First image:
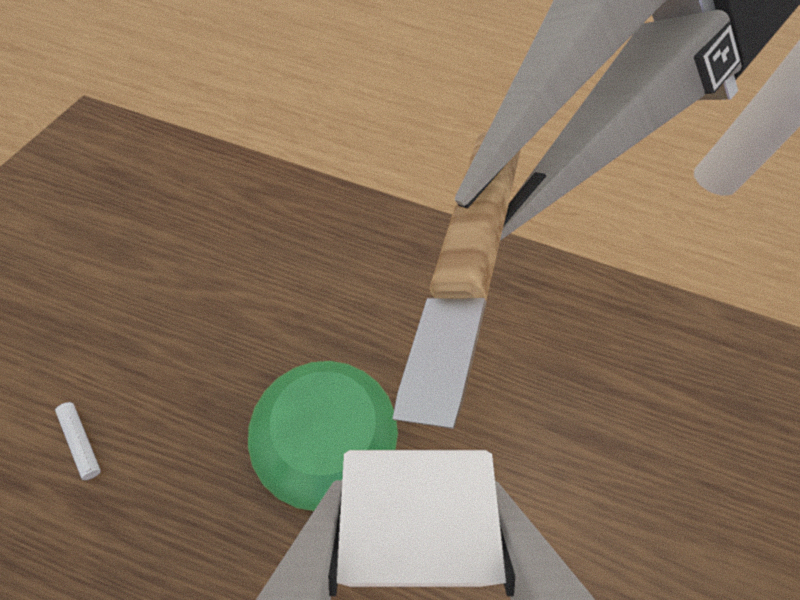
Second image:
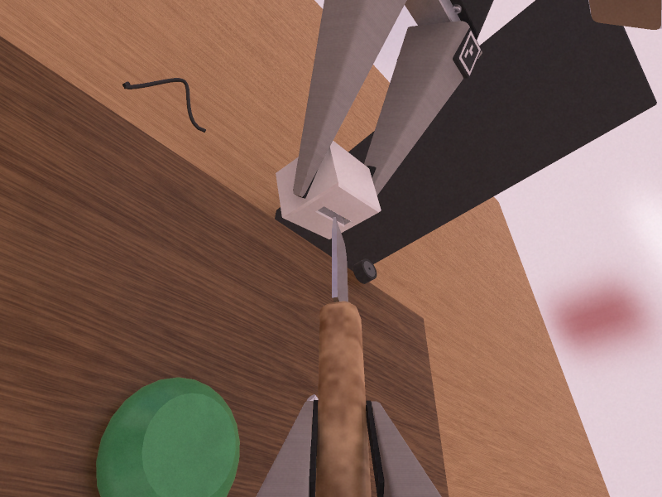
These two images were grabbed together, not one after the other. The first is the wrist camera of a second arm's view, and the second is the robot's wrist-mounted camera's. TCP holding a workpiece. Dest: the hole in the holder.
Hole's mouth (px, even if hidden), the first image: (408, 466)
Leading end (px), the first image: (422, 423)
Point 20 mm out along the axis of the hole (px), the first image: (407, 394)
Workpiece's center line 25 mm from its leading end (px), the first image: (443, 344)
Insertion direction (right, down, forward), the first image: [0.00, 0.84, -0.54]
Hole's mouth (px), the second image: (334, 217)
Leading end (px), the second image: (339, 231)
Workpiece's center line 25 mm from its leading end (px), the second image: (340, 276)
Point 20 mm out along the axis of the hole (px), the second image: (343, 254)
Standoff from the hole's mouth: 10.5 mm
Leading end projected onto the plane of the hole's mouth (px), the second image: (335, 211)
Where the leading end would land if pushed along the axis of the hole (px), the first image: (423, 463)
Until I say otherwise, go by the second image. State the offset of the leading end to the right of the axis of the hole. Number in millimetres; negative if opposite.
0.6
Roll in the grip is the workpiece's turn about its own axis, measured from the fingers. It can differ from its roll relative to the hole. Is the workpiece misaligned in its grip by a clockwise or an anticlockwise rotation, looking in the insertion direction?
Anticlockwise
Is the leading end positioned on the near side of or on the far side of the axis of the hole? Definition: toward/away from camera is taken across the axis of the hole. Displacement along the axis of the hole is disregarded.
Near side
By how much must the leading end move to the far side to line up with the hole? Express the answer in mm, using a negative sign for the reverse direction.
4.8
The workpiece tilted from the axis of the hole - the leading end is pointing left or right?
Right
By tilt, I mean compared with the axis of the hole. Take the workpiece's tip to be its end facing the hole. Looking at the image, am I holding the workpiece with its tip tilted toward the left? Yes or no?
No
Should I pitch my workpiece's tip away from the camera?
No.
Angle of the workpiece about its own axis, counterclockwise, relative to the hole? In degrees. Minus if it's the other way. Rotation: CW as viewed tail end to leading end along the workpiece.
-25
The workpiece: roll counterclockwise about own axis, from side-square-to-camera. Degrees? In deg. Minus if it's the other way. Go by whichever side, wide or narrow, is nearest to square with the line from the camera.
13
